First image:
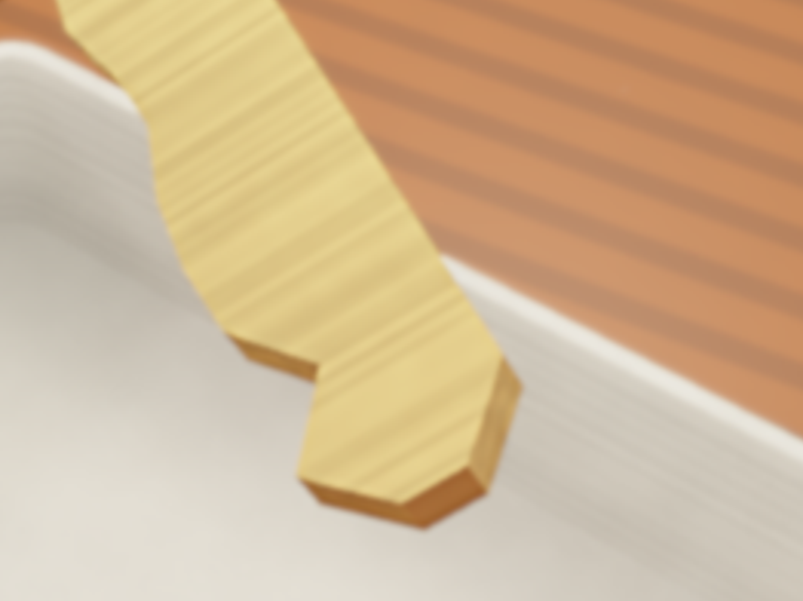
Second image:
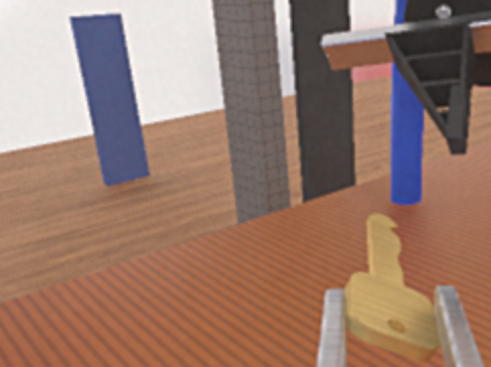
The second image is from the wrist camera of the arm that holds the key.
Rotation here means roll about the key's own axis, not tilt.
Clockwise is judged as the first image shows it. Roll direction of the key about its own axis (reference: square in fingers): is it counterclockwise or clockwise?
counterclockwise
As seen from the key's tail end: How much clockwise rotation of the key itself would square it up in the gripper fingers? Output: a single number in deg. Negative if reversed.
-26
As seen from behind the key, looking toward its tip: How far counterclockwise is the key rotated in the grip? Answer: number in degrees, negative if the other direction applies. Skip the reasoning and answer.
-26
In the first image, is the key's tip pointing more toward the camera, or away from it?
toward
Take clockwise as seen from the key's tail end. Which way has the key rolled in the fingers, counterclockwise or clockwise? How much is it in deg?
clockwise, 26°
